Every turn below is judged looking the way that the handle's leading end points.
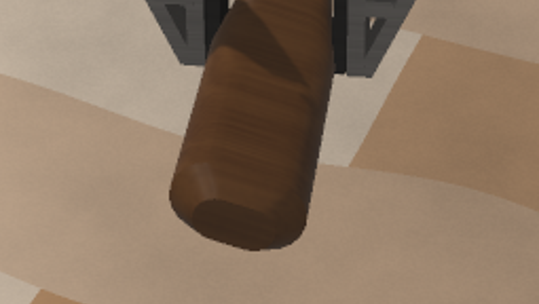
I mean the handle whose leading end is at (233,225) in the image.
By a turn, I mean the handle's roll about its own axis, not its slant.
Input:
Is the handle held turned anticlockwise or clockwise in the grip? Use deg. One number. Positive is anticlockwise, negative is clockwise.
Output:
16
